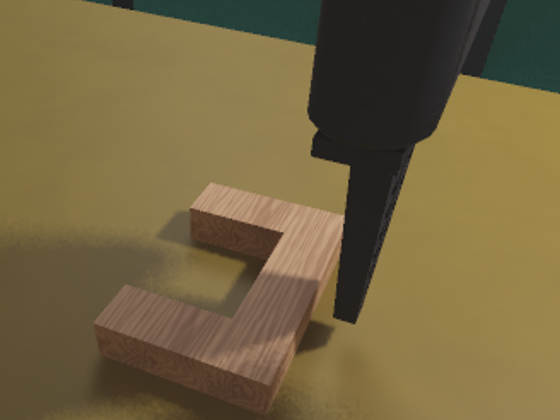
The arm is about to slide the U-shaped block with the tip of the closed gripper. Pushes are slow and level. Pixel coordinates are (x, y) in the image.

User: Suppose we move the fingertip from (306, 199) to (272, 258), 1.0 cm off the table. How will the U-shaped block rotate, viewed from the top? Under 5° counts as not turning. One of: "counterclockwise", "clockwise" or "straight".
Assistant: straight
